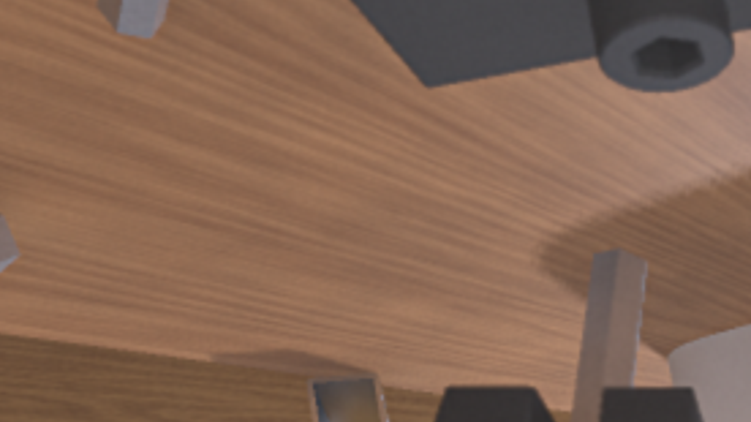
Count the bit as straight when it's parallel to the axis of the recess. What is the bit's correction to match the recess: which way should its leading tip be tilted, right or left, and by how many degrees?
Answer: Left, 13 degrees

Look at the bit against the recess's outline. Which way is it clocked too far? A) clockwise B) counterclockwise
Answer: A

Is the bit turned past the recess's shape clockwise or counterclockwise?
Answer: clockwise

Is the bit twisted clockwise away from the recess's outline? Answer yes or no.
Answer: Yes

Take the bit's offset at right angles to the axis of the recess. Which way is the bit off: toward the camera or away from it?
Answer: Away from the camera, 11.4 mm.

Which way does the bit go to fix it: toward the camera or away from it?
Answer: Toward the camera, 11.4 mm.

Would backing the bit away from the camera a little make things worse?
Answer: Yes

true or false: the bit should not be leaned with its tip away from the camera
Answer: true

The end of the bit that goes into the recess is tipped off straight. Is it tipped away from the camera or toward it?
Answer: away

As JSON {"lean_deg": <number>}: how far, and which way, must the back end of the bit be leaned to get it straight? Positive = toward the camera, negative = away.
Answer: {"lean_deg": -18}

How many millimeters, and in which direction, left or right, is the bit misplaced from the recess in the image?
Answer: 10.2 mm, left

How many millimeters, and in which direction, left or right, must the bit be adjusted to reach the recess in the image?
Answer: 10.2 mm, right
